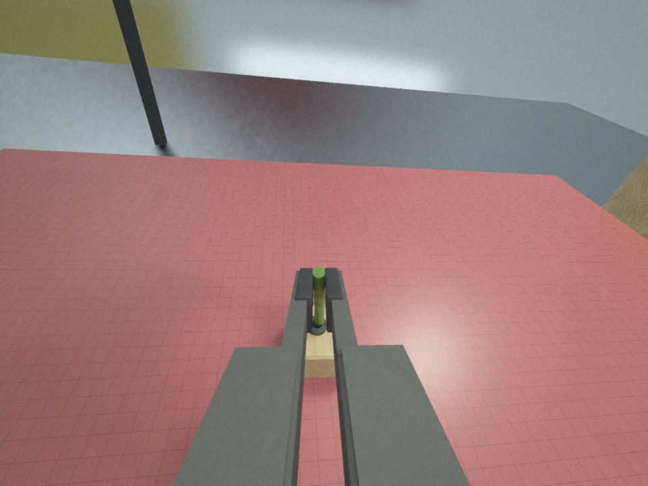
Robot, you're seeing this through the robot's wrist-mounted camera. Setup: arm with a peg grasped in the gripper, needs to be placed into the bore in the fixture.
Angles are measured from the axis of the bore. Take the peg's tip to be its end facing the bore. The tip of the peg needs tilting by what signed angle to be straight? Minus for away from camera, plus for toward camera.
+12°

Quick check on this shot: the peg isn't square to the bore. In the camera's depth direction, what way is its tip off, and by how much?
Away from the camera, 12°

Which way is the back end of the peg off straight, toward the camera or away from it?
Toward the camera, by 12°.

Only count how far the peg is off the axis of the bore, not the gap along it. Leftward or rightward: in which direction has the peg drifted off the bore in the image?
Rightward

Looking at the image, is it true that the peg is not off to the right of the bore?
No

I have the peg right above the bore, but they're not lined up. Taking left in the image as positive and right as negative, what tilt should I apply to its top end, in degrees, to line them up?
-4°

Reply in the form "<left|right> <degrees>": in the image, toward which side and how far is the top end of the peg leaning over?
left 4

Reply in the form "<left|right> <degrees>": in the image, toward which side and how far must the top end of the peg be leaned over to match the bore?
right 4
